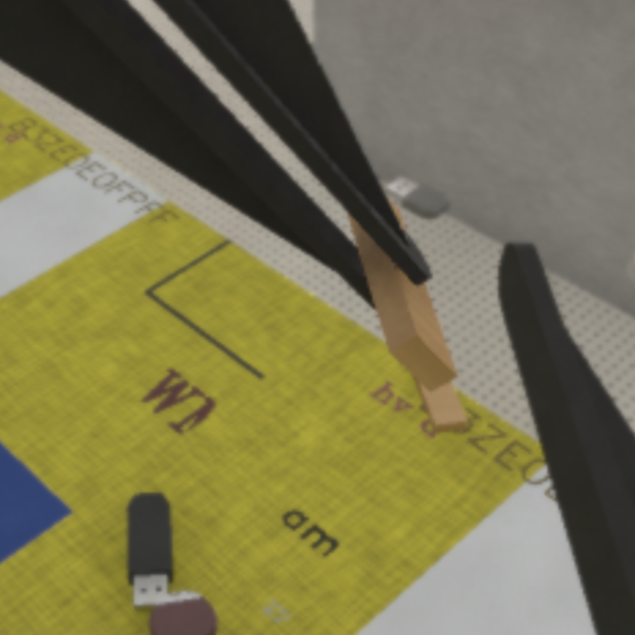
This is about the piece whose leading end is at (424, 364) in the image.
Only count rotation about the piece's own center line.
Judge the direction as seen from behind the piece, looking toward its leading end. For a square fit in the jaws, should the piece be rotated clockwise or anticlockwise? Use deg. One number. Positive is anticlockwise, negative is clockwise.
0
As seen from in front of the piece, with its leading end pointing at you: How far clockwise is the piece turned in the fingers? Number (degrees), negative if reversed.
0
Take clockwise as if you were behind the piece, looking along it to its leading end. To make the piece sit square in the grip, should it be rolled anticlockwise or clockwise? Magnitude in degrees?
0°
